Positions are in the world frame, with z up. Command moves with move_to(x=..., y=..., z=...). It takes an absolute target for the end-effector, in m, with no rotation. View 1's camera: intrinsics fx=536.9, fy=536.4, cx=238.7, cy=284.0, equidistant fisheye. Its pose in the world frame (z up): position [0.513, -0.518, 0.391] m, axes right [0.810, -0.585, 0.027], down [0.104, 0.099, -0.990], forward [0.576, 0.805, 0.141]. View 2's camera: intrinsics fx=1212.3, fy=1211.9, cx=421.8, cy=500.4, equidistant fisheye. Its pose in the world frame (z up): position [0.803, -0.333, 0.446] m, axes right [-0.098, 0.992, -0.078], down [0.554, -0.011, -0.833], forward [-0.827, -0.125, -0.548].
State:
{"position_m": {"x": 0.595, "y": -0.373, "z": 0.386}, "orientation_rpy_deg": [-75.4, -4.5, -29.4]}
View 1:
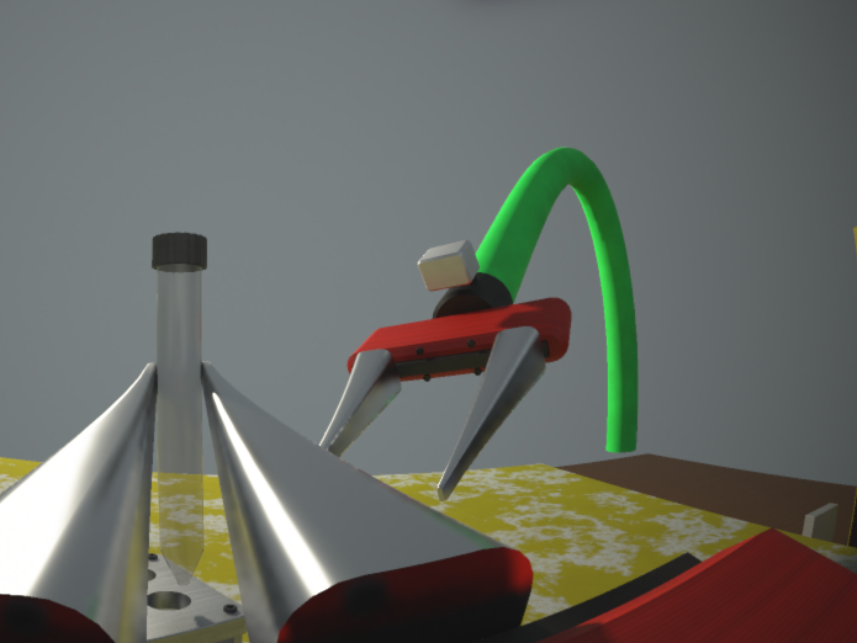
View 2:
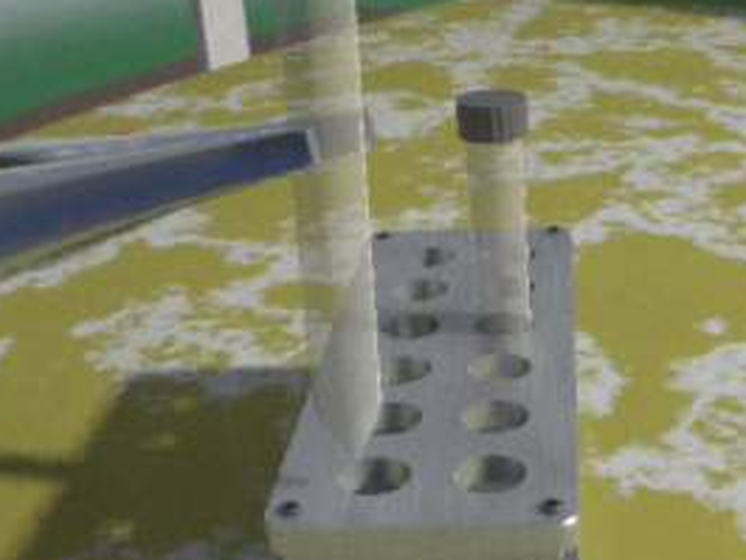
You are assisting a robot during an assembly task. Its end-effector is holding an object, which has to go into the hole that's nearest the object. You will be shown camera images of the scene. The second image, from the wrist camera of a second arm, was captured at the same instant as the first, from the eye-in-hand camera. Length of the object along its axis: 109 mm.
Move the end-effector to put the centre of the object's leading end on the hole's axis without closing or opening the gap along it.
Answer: move_to(x=0.591, y=-0.369, z=0.386)
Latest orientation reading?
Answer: [-75.4, -4.5, -29.4]
